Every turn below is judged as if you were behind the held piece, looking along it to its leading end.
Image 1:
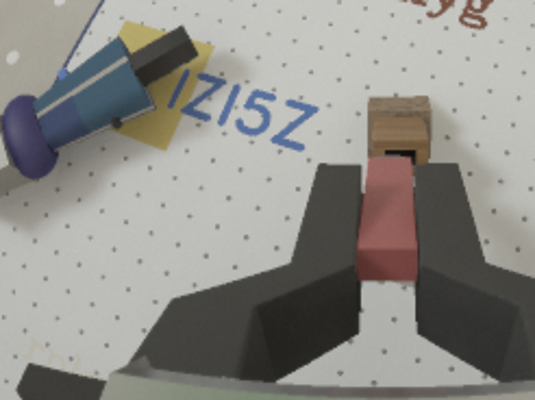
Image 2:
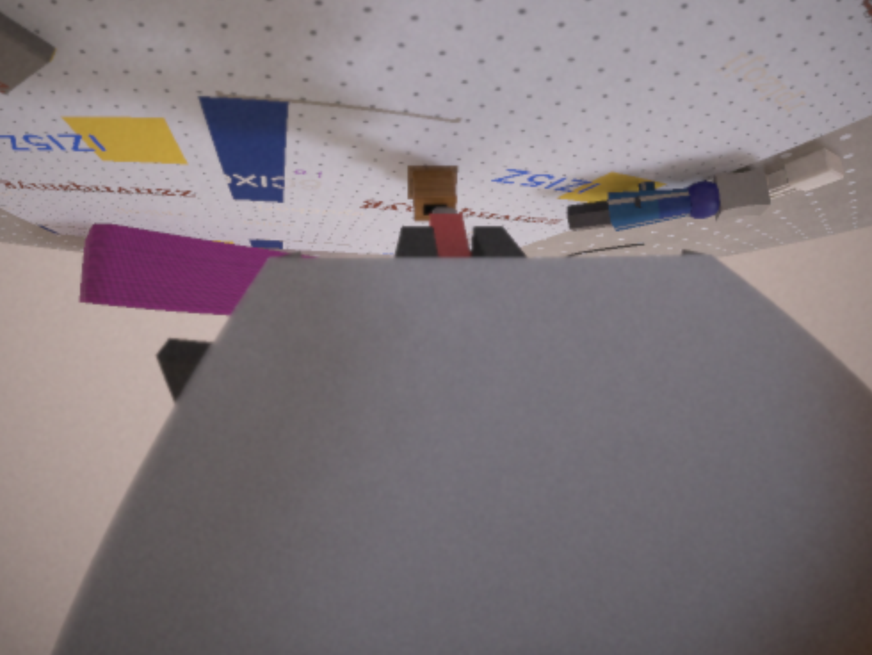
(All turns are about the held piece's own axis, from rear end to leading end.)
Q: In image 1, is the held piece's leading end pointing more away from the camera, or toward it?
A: Away
